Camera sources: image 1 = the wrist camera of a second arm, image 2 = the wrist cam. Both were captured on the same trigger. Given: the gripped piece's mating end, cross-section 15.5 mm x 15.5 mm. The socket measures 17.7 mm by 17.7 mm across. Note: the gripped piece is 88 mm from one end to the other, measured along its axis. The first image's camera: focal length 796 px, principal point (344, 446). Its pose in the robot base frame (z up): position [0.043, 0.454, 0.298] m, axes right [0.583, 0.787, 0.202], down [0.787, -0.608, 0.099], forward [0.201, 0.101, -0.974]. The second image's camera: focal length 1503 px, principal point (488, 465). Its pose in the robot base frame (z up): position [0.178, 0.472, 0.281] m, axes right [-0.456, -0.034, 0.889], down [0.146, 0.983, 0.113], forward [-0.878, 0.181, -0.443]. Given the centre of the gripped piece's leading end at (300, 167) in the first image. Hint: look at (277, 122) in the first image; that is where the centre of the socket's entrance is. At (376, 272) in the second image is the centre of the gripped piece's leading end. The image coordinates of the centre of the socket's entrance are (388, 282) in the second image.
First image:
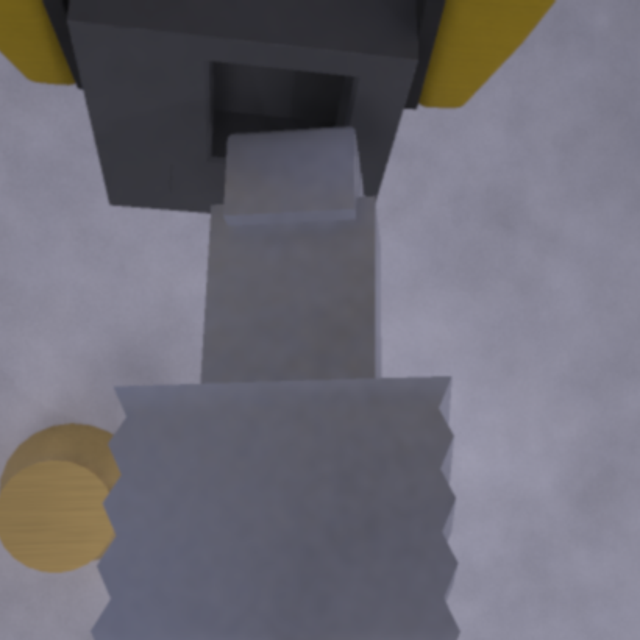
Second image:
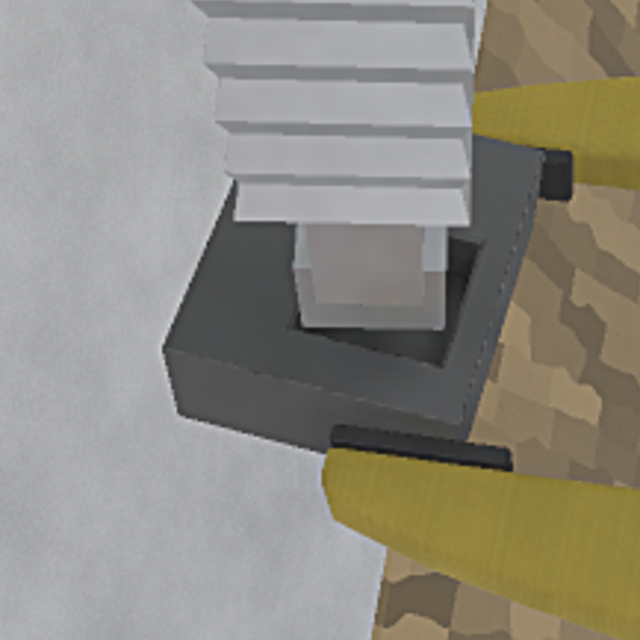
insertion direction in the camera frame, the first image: [0.00, -0.95, 0.31]
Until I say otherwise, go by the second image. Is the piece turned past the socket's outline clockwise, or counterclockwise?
counterclockwise
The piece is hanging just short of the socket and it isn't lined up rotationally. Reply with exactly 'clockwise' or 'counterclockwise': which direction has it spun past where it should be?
counterclockwise
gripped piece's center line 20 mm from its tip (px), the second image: (368, 157)
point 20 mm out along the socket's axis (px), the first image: (273, 255)
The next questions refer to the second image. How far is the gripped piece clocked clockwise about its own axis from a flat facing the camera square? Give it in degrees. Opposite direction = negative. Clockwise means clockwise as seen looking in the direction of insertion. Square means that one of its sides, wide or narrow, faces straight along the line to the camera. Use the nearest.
+5.8
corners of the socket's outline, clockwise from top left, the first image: (208, 64), (354, 79), (335, 171), (210, 160)
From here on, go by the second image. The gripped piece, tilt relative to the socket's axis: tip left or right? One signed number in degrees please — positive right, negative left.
+2.2
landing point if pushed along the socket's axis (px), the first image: (301, 127)
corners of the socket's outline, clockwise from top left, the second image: (338, 205), (480, 241), (441, 363), (292, 325)
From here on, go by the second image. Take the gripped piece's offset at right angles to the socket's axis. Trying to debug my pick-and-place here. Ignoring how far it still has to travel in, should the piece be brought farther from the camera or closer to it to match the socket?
Farther
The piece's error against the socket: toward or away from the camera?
Toward
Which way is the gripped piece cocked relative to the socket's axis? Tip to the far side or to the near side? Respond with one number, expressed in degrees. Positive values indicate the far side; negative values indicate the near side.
-0.7
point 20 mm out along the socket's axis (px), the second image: (389, 175)
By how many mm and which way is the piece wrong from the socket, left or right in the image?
1.3 mm left
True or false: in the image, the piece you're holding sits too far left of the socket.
True
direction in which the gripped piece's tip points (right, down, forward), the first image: [0.01, -0.96, 0.28]
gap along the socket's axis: 6.3 mm
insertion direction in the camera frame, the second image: [-0.06, 0.45, 0.89]
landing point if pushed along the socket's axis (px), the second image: (377, 303)
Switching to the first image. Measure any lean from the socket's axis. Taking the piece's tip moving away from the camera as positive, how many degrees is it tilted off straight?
-2.3°
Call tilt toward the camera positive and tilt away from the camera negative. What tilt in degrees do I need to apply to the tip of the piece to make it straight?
-2.3°
